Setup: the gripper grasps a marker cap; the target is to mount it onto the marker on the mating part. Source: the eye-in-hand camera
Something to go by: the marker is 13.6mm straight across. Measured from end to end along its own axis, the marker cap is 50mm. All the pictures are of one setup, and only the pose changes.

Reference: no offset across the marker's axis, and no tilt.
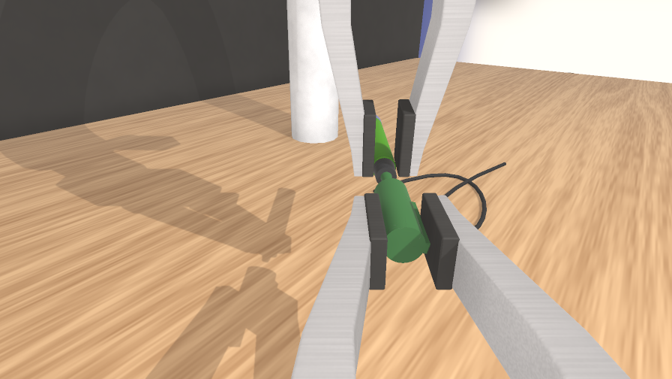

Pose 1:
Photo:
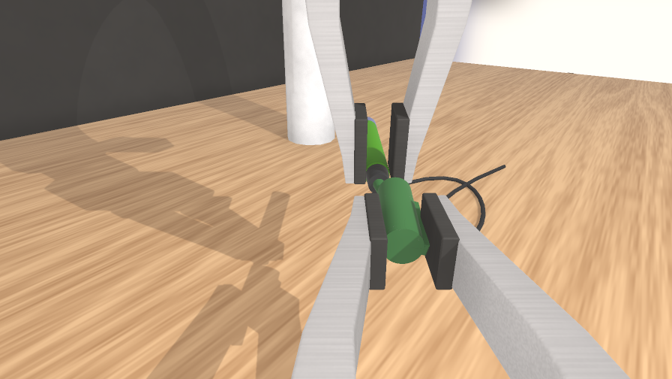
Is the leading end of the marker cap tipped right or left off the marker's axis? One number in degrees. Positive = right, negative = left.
3

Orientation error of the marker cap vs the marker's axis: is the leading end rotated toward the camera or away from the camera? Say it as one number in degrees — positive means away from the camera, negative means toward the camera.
-1
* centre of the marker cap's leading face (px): (394, 192)

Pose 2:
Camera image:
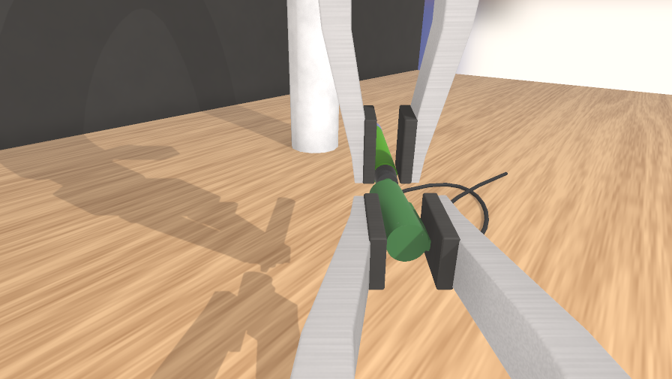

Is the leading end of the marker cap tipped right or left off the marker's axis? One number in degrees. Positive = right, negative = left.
-4

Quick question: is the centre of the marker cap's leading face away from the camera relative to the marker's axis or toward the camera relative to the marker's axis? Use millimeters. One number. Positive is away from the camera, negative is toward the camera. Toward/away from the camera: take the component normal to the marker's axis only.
-1.0
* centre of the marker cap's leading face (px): (385, 194)

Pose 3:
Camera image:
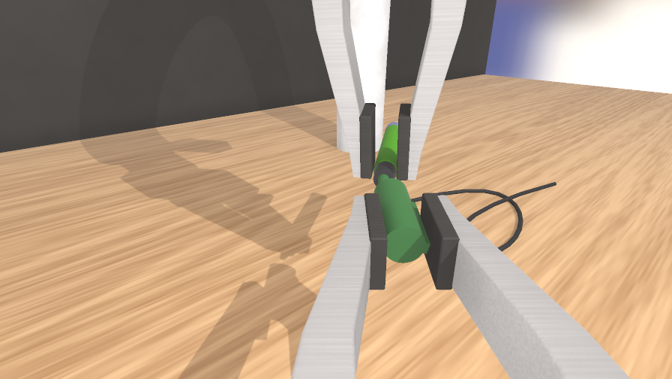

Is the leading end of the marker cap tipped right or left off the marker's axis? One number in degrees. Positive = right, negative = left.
-11

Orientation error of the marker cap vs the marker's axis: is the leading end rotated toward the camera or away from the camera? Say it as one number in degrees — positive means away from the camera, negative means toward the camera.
-1

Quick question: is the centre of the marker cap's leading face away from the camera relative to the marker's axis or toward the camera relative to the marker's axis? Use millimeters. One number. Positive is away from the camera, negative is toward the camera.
-1.7
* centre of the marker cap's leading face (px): (390, 193)
